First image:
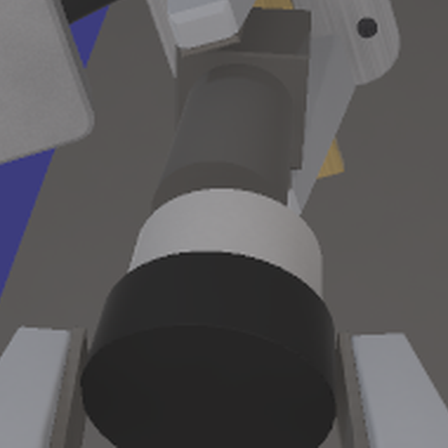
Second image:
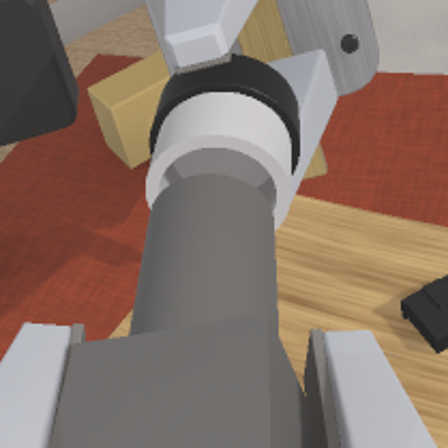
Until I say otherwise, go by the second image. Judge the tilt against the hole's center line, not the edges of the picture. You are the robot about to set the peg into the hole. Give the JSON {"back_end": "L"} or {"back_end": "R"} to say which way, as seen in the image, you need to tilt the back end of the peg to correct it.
{"back_end": "L"}
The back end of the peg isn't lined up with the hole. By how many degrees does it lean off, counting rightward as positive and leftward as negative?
+3°
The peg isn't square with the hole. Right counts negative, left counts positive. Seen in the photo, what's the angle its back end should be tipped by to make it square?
3°
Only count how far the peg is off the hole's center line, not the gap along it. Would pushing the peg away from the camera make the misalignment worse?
No
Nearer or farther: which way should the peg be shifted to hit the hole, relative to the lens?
Farther
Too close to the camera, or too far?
Too close.
